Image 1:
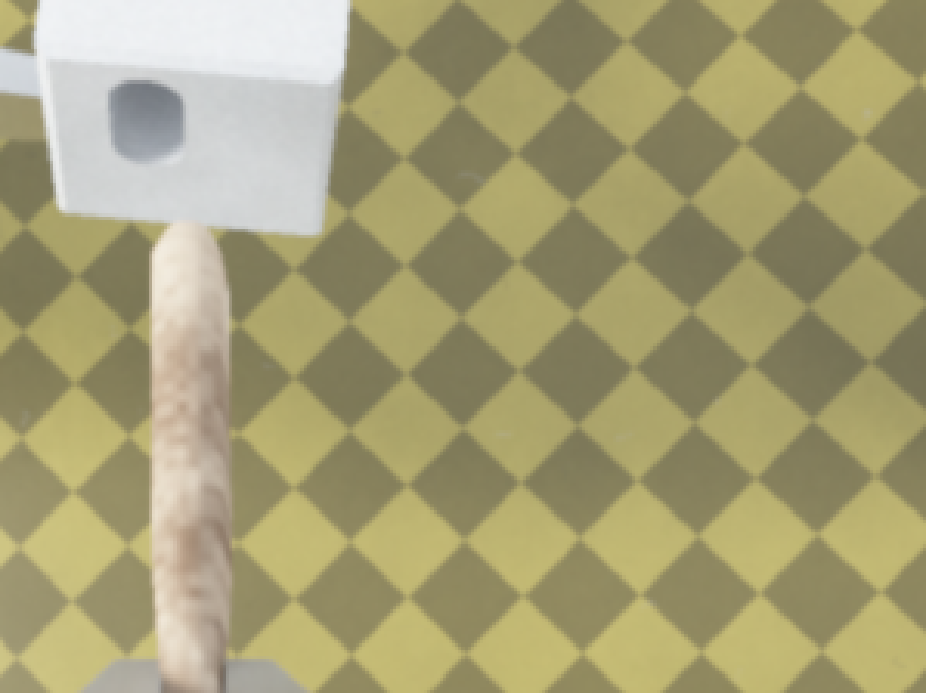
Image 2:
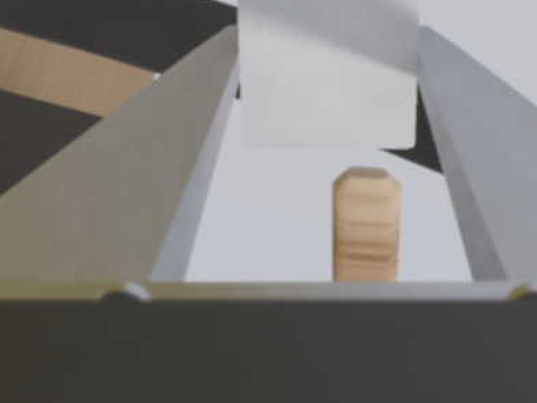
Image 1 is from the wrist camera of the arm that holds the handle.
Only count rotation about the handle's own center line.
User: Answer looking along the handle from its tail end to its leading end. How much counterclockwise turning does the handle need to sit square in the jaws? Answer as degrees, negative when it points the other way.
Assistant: -6
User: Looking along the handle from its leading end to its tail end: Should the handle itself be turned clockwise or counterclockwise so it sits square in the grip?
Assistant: counterclockwise
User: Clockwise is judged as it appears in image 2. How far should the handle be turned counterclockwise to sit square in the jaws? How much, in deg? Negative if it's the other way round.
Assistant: 6
